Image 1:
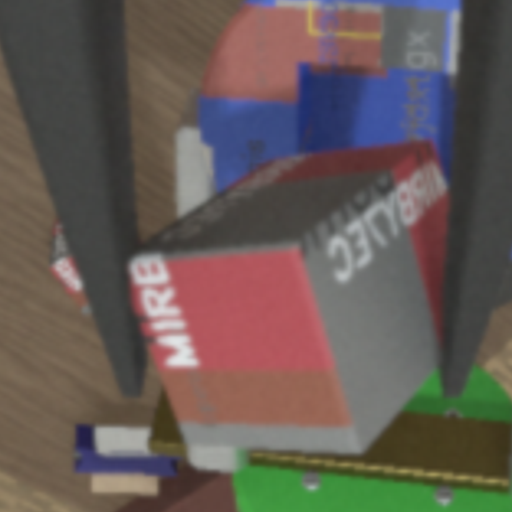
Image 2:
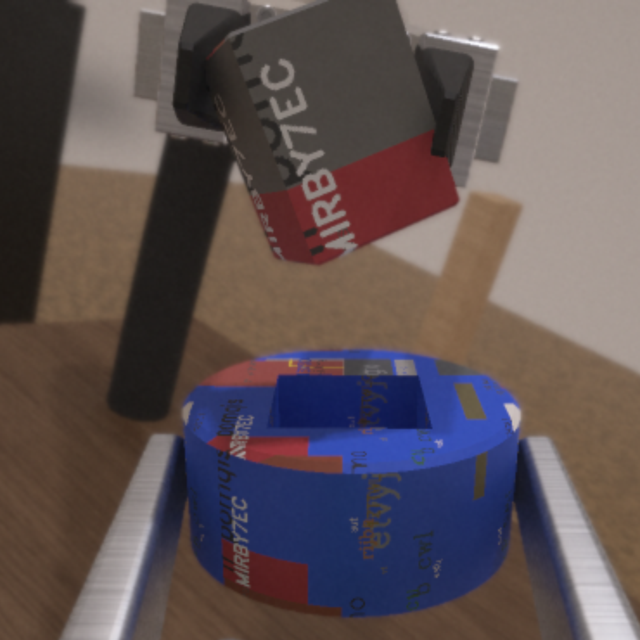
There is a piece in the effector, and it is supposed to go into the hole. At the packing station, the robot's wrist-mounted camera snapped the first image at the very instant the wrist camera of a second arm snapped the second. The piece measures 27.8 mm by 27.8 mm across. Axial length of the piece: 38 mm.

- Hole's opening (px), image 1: (382, 147)
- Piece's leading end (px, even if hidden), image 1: (374, 235)
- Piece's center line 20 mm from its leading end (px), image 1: (306, 293)
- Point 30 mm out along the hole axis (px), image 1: (361, 229)
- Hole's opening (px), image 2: (348, 399)
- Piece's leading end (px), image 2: (362, 234)
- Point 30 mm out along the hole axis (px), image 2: (350, 245)
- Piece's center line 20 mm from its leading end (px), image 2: (323, 126)
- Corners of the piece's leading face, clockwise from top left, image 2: (279, 260), (398, 208), (456, 205), (319, 266)
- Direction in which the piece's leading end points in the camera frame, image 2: [0.35, 0.88, 0.31]
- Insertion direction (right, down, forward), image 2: [0.00, 0.93, 0.36]
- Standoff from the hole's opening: 31.9 mm
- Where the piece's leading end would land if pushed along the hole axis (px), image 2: (359, 399)
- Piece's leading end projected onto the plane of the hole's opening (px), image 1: (394, 147)
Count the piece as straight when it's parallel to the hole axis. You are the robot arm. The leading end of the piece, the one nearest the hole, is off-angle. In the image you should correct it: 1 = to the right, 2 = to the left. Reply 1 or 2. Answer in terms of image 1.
2
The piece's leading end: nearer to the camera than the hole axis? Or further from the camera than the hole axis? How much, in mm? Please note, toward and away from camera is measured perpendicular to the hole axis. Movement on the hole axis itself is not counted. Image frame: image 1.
0.6 mm nearer
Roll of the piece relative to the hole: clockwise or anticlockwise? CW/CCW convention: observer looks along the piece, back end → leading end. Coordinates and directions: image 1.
Anticlockwise
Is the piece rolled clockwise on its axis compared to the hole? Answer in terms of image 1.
No
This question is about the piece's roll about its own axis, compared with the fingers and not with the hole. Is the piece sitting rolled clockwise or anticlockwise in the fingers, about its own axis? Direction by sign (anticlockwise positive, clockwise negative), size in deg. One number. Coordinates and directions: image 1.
19
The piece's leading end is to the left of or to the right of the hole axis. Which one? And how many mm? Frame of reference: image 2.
2.2 mm right
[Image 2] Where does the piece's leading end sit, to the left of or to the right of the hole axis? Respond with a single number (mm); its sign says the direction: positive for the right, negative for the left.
2.2
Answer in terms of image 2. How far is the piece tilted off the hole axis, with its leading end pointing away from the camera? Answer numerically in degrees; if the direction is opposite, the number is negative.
-1
